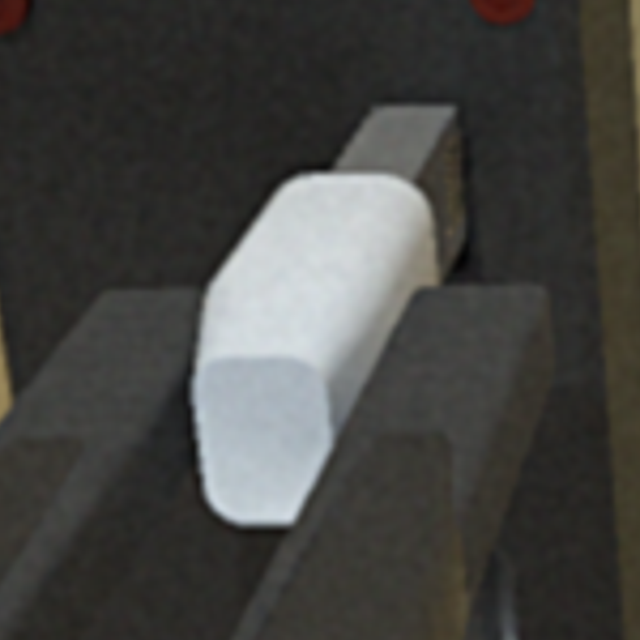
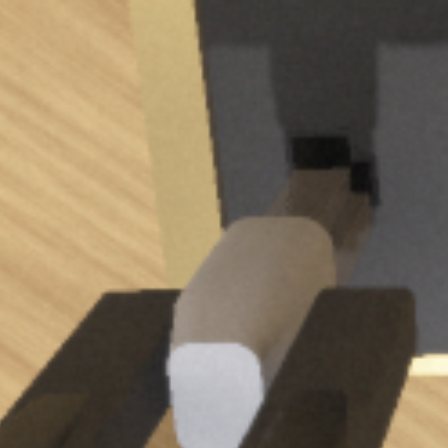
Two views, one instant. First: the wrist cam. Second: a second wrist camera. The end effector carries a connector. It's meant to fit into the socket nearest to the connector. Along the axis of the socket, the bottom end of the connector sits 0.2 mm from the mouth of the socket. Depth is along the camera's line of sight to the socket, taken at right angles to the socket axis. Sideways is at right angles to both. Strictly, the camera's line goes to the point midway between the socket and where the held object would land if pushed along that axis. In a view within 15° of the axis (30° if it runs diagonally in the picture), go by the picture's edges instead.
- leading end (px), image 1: [422, 169]
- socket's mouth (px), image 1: [425, 211]
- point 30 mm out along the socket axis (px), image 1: [288, 461]
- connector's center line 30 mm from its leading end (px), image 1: [281, 413]
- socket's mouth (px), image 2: [324, 181]
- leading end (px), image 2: [326, 212]
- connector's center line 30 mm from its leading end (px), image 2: [228, 382]
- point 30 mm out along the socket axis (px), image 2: [225, 346]
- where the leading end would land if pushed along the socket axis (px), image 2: [326, 211]
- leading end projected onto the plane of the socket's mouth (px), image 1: [422, 168]
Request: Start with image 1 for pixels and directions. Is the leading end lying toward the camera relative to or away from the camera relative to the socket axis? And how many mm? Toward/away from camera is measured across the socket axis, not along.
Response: toward, 3.4 mm
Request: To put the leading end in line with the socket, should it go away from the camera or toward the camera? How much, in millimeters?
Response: away, 3.4 mm
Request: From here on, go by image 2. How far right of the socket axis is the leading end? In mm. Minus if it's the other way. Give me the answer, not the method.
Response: 2.0
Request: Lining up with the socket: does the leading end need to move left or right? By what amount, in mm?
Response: left, 2.0 mm
